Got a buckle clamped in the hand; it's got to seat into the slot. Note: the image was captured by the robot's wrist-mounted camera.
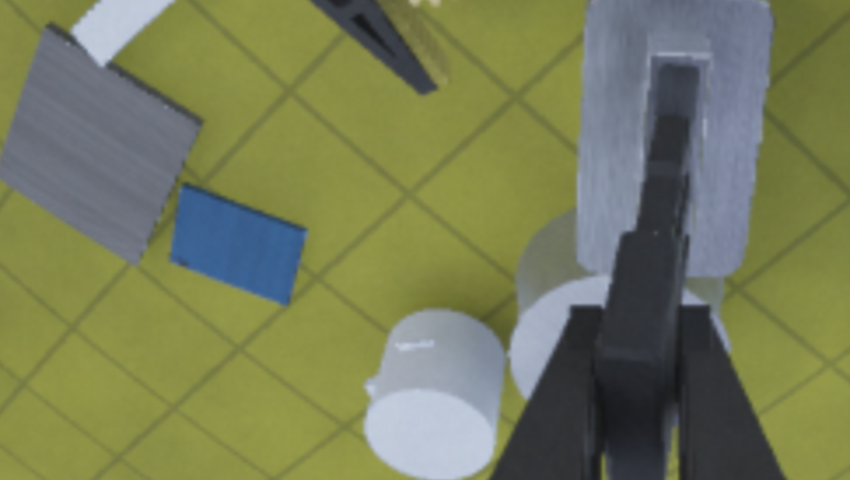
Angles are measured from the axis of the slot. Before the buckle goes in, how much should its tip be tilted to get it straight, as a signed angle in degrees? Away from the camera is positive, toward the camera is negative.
+12°

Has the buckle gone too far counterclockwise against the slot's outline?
Yes

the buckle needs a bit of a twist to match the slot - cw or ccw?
cw

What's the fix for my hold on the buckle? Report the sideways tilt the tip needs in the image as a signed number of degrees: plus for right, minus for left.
-10°

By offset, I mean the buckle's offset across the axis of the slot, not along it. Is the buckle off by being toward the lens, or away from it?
Away from the lens, 3.1 mm.

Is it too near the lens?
No
